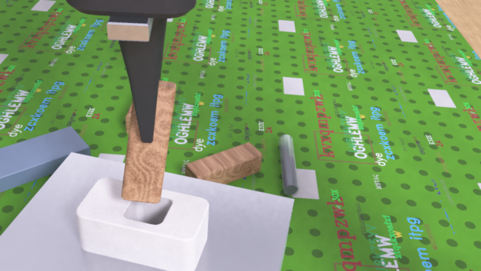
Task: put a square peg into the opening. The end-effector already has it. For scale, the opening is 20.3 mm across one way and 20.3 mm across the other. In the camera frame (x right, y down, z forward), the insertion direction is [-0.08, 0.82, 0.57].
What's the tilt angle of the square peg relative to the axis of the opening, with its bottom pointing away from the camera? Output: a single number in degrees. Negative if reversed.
-19

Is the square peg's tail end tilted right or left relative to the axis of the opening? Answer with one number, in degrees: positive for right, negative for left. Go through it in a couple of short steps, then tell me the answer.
Bottom at (141, 195)
20 mm back along its center line: (146, 157)
If it were straight, that would be at (140, 163)
The difference has a component of 6.5 px right
At about 2.09 px/mm, that's 6.5 / 2.09 = 3.1 mm
Its tail end leans asin(3.1 / 20) = 9° that way, so its bottom points left
Answer: 9

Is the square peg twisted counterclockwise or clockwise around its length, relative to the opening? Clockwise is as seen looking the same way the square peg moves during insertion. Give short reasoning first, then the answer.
Across its bottom, its midline runs from (124, 193) to (159, 197)
Matched to the opening, that would run from (125, 191) to (158, 199)
So it's rolled about 16° counterclockwise
Answer: Counterclockwise

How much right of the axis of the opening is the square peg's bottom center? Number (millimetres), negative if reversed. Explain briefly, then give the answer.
Bottom at (141, 195), opening at (148, 207)
Gap along the axis ≈ 7.3 mm
Pushed straight in, it lands at (142, 205)
Its miss has a component of 6.0 px left
Scale that way ≈ 1.99 px/mm
Offset = 6.0 / 1.99 = 3.0 mm
Answer: -3.0

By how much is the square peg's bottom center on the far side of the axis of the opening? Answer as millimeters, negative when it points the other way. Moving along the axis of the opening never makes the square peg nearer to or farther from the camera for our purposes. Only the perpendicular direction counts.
1.4
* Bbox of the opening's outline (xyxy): [121, 190, 173, 225]
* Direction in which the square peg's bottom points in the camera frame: [-0.17, 0.95, 0.25]
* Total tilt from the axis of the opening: 21 deg
